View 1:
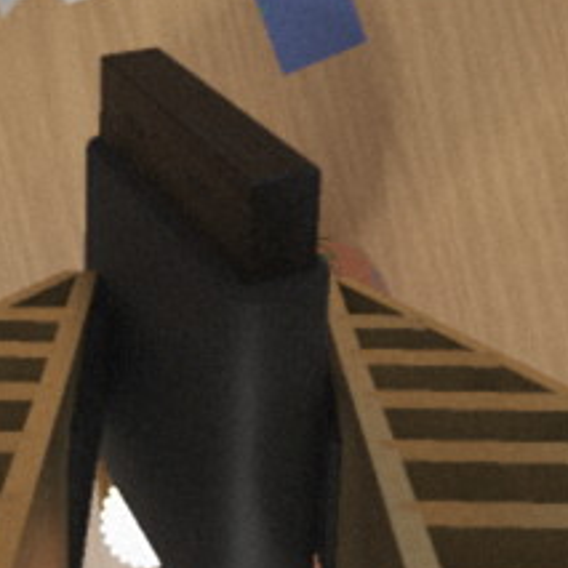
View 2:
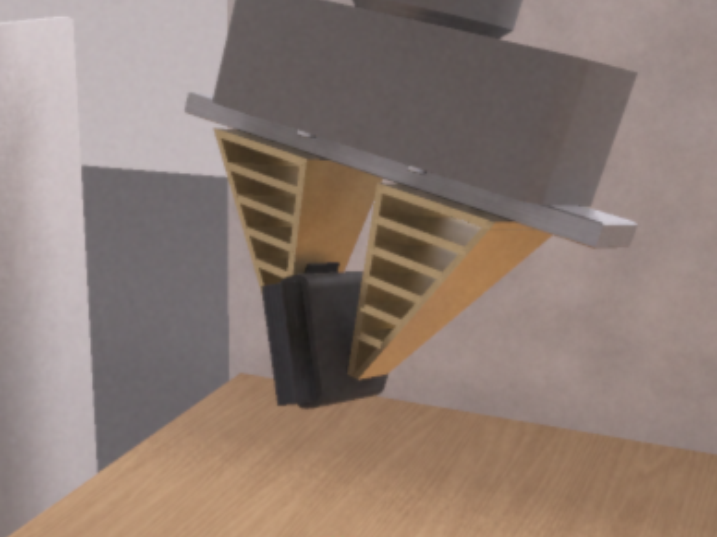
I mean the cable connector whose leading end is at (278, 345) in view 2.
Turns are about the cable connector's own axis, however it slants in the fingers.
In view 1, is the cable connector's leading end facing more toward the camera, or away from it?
toward
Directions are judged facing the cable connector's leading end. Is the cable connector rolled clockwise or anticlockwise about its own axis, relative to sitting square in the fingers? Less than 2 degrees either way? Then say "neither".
anticlockwise
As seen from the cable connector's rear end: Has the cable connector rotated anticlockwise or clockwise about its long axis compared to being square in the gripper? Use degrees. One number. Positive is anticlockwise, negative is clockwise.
-28
